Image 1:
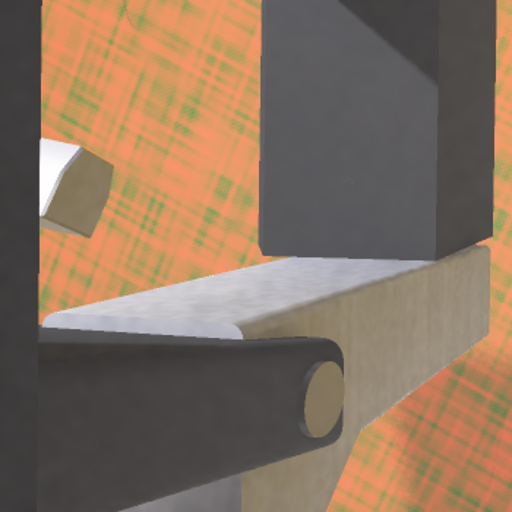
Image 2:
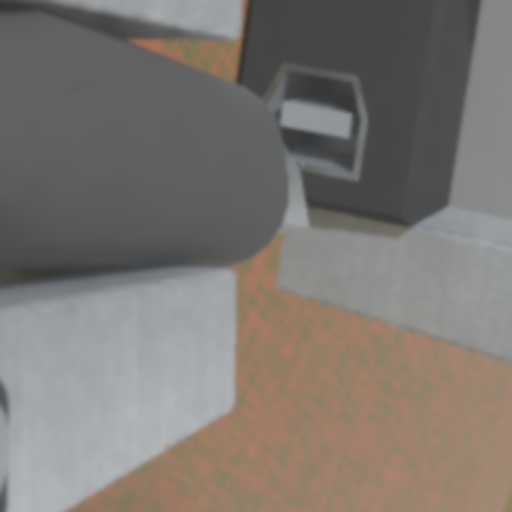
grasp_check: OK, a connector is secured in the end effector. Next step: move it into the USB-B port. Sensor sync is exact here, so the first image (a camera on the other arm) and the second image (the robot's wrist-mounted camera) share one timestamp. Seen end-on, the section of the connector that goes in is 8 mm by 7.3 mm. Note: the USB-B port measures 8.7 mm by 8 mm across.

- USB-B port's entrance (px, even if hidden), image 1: [307, 158]
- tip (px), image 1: [84, 192]
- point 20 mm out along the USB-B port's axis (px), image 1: [107, 154]
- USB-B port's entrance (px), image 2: [313, 120]
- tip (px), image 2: [252, 189]
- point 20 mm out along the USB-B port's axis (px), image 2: [233, 138]
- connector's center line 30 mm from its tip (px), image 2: [81, 155]
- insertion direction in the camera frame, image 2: [0.14, -0.10, 0.98]
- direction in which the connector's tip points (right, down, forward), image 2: [0.12, 0.07, 0.99]
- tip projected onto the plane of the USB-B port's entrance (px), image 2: [331, 163]
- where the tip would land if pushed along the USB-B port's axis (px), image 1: [296, 197]
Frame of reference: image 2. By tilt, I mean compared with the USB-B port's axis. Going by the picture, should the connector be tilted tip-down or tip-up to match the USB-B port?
tip-up
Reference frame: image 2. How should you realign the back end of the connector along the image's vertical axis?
Tilt it down
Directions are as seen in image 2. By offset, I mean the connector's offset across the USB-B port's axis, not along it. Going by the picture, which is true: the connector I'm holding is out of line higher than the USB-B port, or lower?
lower
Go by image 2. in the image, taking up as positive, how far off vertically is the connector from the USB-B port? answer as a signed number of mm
-4 mm
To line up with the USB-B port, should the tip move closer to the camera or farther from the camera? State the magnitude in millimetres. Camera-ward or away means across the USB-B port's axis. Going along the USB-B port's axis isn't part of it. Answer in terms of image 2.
farther, 1 mm
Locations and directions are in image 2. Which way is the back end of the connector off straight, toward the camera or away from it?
Toward the camera, by 4°.
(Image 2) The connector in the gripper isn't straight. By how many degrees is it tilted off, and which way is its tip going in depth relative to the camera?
4°, tip away from the camera
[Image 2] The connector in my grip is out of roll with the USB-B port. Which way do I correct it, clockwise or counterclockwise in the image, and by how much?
Clockwise, by 21°.
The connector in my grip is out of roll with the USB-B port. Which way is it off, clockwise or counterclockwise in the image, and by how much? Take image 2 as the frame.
Counterclockwise, by 21°.
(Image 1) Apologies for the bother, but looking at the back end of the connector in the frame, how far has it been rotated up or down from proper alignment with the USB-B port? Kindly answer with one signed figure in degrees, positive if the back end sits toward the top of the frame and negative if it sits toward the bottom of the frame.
+10°
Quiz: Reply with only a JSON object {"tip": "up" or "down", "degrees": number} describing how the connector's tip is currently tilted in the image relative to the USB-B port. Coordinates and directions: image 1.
{"tip": "down", "degrees": 10}
